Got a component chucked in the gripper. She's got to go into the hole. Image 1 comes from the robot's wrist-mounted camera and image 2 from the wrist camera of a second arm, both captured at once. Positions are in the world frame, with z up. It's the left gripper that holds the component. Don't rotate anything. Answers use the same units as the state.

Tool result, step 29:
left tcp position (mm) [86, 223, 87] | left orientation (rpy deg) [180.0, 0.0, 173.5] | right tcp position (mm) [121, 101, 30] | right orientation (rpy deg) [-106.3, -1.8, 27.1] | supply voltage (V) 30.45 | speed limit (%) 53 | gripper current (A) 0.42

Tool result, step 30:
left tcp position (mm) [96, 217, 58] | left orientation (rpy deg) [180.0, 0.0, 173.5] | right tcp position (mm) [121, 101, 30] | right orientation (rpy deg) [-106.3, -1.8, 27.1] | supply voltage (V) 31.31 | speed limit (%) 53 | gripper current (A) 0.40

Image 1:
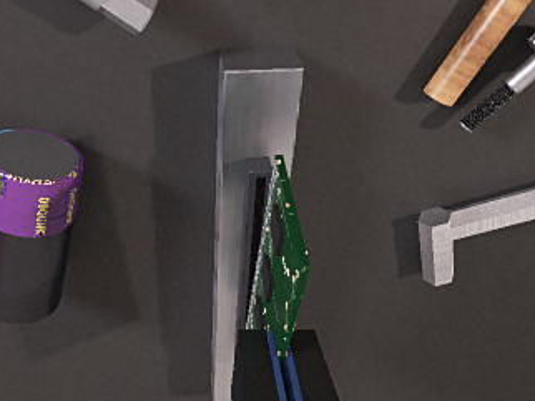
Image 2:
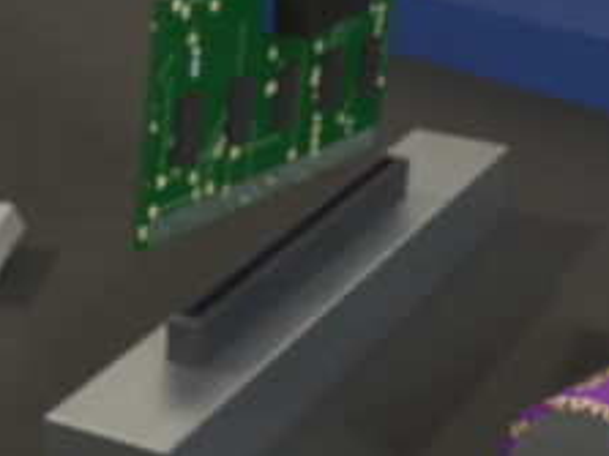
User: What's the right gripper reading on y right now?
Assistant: 101
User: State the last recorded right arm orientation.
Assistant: [-106.3, -1.8, 27.1]
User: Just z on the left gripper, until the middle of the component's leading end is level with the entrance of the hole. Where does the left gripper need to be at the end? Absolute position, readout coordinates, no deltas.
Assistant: [96, 217, 47]
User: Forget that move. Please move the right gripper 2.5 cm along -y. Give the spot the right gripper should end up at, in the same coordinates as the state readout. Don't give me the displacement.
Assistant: [121, 76, 30]
